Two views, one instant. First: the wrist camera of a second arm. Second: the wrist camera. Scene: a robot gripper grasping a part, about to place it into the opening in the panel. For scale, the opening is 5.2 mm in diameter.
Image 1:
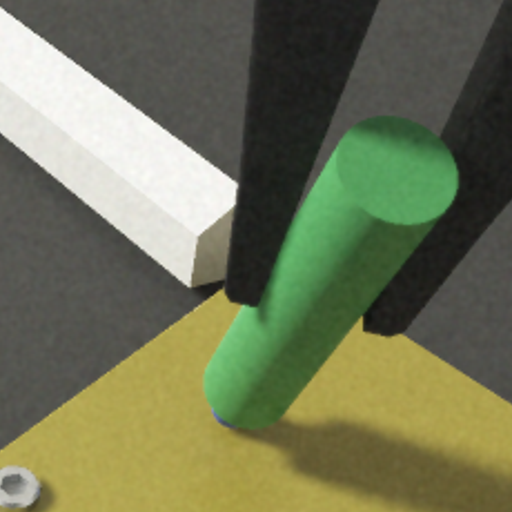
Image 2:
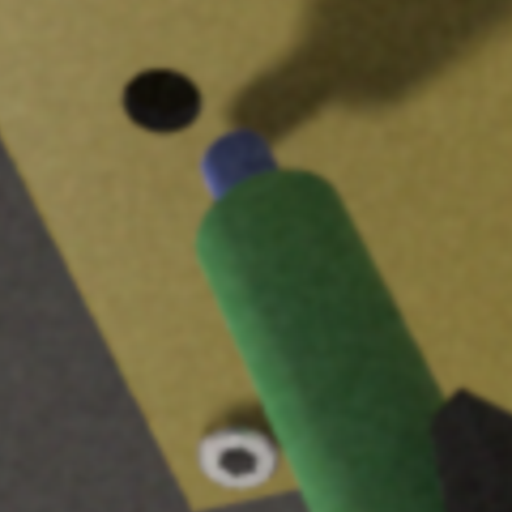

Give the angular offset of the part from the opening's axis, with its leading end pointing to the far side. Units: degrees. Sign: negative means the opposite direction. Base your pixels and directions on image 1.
19
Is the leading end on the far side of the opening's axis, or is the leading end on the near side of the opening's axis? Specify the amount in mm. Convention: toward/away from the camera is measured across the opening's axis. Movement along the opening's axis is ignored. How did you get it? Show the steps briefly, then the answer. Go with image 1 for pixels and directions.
Image 1: leading end at (231, 409), opening at (231, 383)
Image 2: leading end at (234, 156), opening at (162, 101)
Let g be the gap along the axis, d the offset away from image 1's camera, and s the offset to the right in image 1
s ≈ 0.5 mm
In image 1 it looks -2.9 mm out along the axis: 0.68 g + 0.73 d = -2.9
In image 2 it looks 2.9 mm out along the axis: 0.59 g - 0.42 d - 0.69 s = 2.9
Solving: g = 1.6 mm, d = -5.5 mm
Answer: Near side, 5.5 mm
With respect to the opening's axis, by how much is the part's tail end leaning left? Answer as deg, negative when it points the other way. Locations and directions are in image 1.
-9
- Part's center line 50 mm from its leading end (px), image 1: (384, 188)
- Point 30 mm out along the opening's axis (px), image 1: (271, 180)
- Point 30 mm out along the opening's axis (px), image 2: (121, 421)
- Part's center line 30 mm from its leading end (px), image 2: (398, 494)
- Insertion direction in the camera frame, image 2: [0.10, -0.62, 0.78]
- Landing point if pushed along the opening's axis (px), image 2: (235, 141)
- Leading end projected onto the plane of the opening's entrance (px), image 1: (229, 419)
